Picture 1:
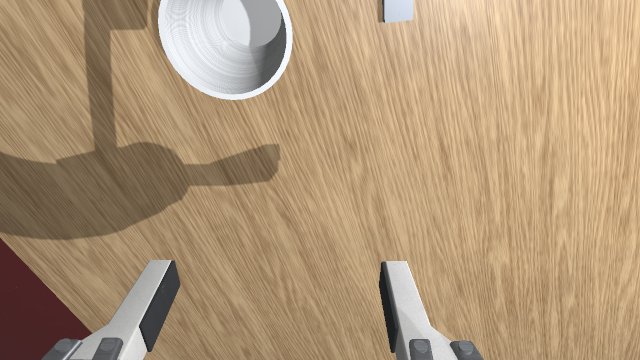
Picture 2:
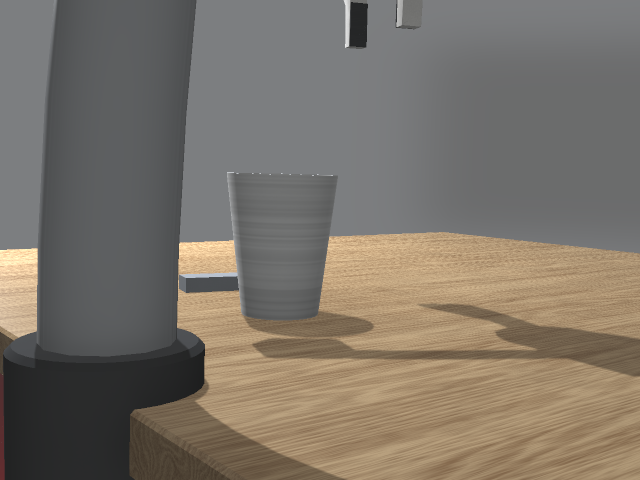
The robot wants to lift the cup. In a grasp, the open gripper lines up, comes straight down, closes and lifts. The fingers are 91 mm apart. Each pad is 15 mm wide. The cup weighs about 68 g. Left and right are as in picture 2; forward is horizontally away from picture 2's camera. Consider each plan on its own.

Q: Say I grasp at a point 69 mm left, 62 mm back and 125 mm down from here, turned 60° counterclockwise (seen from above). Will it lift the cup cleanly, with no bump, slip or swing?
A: Yes

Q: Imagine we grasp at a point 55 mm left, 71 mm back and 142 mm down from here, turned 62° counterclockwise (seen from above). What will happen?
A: A finger hits the cup on the way in.

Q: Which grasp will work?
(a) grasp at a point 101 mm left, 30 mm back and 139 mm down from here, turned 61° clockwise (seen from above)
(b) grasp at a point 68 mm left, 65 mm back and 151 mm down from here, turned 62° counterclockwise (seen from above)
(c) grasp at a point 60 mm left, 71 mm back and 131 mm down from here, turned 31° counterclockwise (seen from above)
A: (b)
